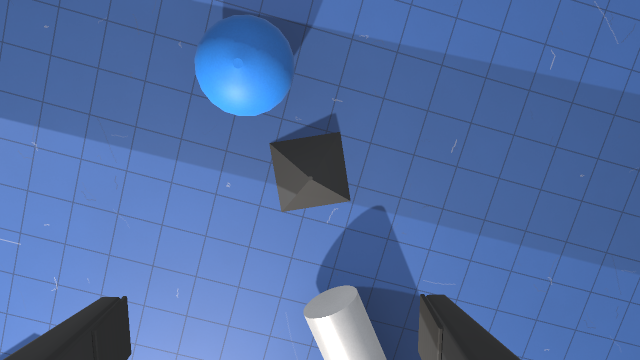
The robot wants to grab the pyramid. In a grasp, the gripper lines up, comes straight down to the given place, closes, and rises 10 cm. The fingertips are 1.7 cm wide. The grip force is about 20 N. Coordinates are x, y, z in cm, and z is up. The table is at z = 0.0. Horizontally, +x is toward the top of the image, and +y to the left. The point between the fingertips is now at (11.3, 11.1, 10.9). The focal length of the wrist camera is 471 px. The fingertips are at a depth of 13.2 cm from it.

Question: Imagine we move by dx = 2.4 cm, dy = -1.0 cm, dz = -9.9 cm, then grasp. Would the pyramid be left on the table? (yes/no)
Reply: yes
